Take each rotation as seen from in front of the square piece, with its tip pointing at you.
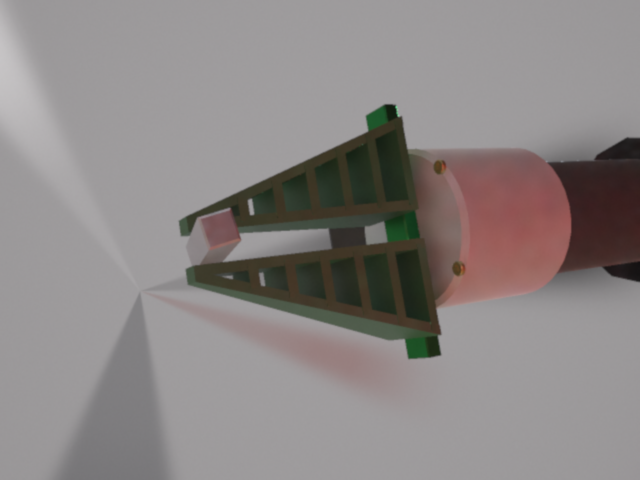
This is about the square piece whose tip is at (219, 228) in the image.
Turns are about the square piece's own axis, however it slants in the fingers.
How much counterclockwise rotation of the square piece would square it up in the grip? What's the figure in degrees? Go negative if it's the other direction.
-10
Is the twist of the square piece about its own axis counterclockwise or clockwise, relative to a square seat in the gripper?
counterclockwise
